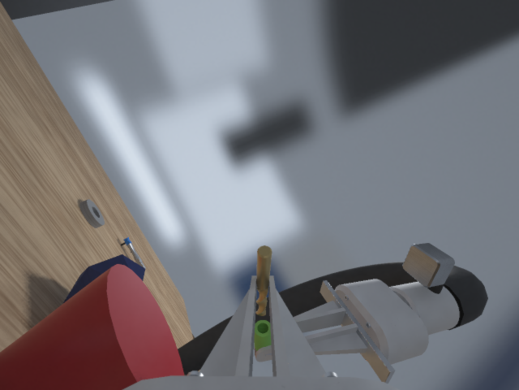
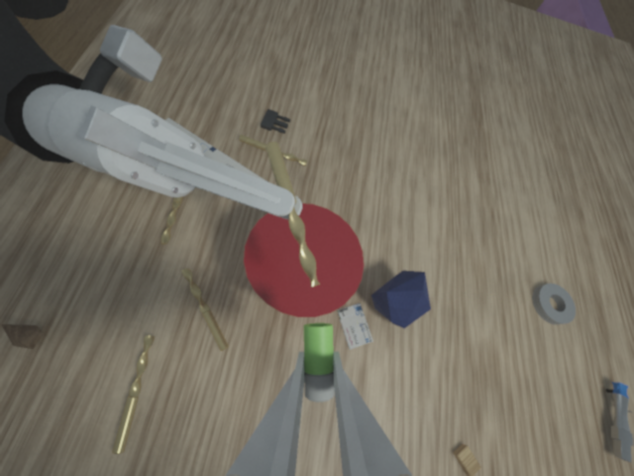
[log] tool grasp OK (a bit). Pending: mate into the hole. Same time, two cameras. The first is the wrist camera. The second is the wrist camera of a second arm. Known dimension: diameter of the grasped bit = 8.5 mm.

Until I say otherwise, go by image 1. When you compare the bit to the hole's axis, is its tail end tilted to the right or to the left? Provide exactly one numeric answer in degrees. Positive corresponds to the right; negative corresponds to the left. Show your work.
Leading end at (260, 313)
50 mm back along its center line: (262, 284)
If it were straight, that would be at (260, 266)
The difference has a component of 2.0 px to the right
At about 1.42 px/mm, that's 2.0 / 1.42 = 1.4 mm
Its tail end leans asin(1.4 / 50) = 2° that way, so its leading end points to the left
So: 2
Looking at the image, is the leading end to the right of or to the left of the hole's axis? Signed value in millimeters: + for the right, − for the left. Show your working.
Leading end at (260, 313), hole at (262, 328)
Gap along the axis ≈ 21.1 mm
Pushed straight in, it lands at (260, 329)
Its miss has a component of 2.1 px to the left
Scale that way ≈ 1.16 px/mm
Offset = 2.1 / 1.16 = 1.8 mm
So: -1.8
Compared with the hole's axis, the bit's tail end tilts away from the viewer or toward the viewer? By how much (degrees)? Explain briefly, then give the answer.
Leading end at (260, 313)
50 mm back along its center line: (262, 284)
If it were straight, that would be at (260, 266)
The difference has a component of 15.0 px toward the viewer
At about 1.05 px/mm, that's 15.0 / 1.05 = 14.3 mm
Its tail end leans asin(14.3 / 50) = 17° that way, so its leading end points away from the viewer
So: Toward, 17°
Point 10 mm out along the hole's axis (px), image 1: (262, 320)
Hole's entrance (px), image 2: (318, 324)
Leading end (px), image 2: (315, 285)
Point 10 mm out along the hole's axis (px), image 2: (317, 306)
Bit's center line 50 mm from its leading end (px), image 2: (289, 203)
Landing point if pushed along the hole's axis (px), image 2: (316, 324)
